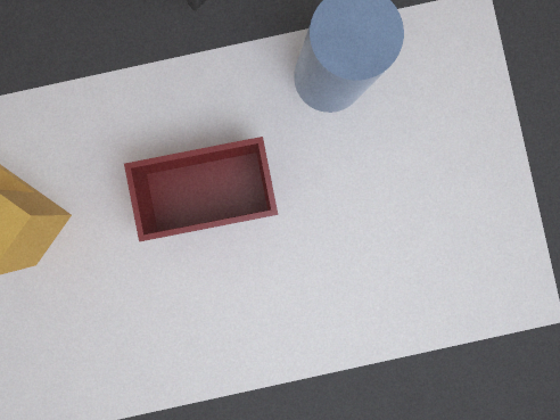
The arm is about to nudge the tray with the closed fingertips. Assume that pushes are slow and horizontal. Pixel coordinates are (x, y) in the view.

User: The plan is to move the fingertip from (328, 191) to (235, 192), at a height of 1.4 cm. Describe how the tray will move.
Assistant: It slides along with almost no turn.

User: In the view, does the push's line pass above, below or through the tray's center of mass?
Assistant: Through it
